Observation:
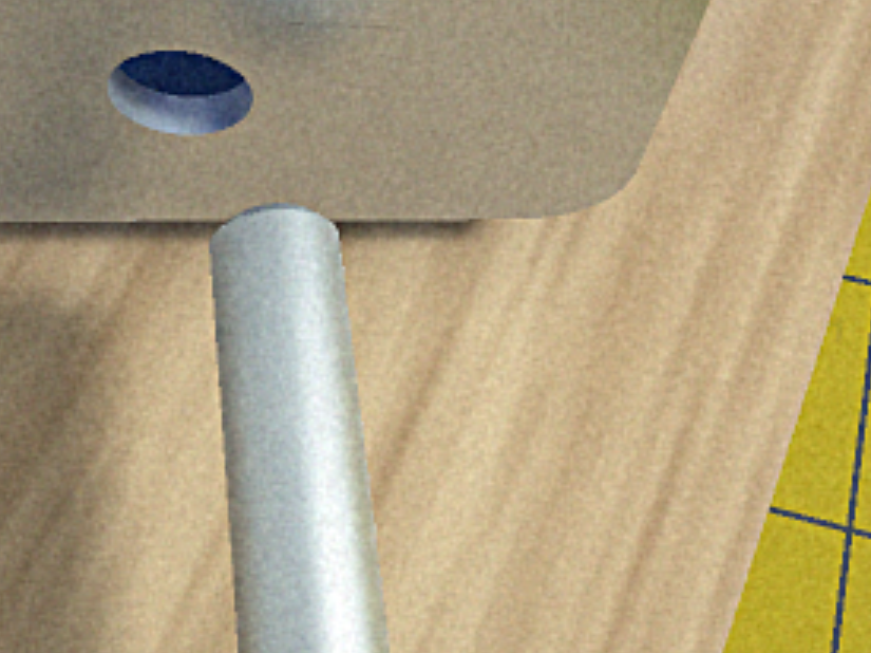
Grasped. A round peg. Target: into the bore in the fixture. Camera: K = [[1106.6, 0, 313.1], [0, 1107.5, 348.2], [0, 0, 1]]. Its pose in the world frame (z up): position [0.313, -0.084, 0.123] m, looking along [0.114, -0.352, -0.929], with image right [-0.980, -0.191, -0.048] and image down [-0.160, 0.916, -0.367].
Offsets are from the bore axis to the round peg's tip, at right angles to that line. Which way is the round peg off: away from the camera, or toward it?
away
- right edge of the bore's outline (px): (252, 100)
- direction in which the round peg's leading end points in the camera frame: [-0.10, -0.92, 0.39]
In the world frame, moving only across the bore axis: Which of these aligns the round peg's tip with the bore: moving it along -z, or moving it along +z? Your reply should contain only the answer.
+z
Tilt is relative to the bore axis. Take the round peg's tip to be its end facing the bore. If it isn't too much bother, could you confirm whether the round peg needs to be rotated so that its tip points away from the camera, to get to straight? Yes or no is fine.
No
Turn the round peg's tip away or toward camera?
toward
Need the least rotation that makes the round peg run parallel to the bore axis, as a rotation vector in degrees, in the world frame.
[-1, 0, -7]
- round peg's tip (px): (273, 228)
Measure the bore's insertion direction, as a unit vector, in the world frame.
[0.17, -0.99, 0.00]
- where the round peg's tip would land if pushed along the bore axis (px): (277, 120)
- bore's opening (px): (180, 95)
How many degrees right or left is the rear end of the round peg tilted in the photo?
6.7° right.
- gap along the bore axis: 12.1 mm
